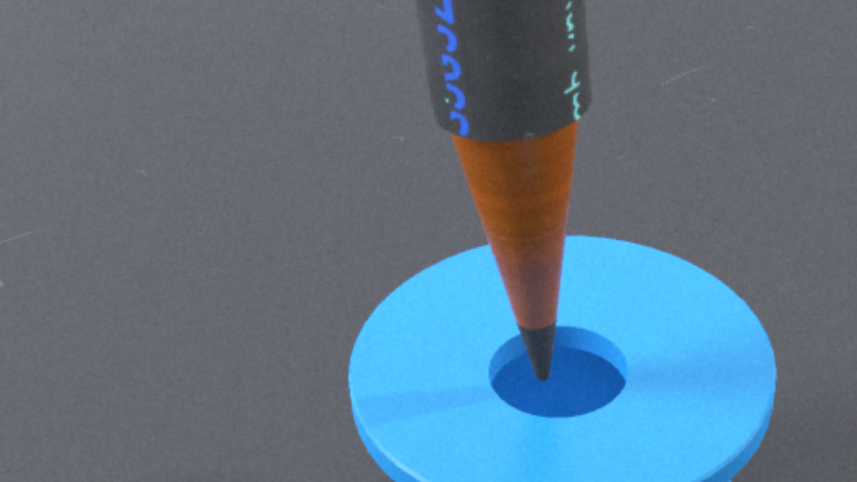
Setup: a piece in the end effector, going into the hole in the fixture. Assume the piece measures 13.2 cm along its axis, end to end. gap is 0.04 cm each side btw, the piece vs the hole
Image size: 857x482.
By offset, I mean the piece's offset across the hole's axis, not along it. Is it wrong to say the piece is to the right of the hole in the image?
Yes
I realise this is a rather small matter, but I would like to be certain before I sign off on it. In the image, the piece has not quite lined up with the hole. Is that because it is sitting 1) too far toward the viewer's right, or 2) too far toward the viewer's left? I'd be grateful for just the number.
2
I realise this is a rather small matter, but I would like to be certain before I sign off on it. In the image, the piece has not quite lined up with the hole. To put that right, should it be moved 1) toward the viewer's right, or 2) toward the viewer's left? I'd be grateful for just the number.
1
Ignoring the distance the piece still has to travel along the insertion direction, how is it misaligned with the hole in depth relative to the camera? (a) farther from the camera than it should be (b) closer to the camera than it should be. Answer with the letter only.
b
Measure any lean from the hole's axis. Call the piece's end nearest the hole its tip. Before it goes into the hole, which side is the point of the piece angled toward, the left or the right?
It's angled toward the right.
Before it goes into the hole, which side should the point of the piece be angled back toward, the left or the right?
It should be angled back toward the left.
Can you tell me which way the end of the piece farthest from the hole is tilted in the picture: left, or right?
Left
